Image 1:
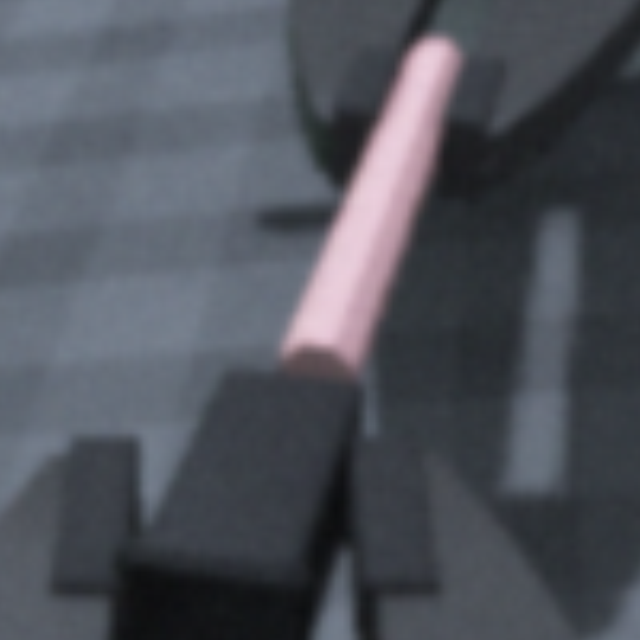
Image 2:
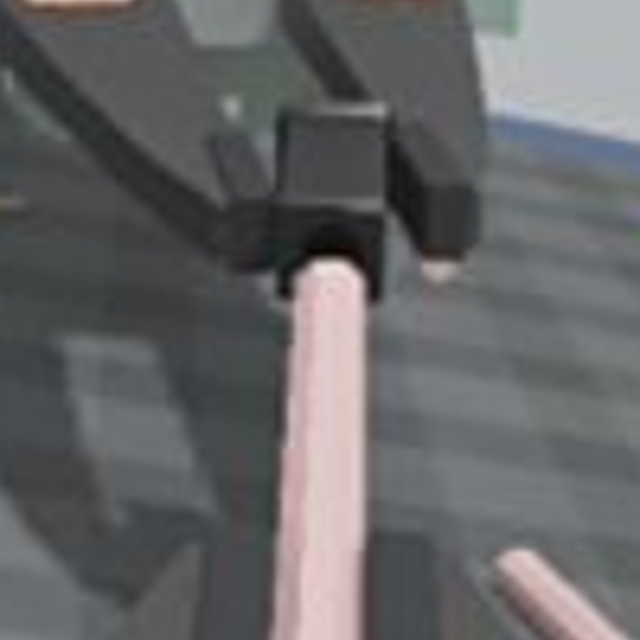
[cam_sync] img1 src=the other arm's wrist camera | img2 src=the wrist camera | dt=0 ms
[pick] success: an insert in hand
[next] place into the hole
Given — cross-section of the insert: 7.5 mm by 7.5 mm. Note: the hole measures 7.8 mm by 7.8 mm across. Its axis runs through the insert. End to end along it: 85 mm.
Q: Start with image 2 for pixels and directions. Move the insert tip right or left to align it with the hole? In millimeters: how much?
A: 0.1 mm right
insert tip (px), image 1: (316, 376)
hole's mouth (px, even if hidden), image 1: (293, 432)
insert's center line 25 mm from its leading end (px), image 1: (361, 262)
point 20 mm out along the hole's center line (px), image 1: (333, 330)
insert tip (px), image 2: (329, 290)
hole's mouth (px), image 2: (331, 253)
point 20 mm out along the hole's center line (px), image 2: (328, 327)
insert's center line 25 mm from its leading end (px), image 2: (325, 393)
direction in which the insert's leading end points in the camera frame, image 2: [0.02, -0.43, 0.90]
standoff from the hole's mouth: 10.6 mm
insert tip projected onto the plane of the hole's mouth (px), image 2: (330, 253)
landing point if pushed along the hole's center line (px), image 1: (294, 432)
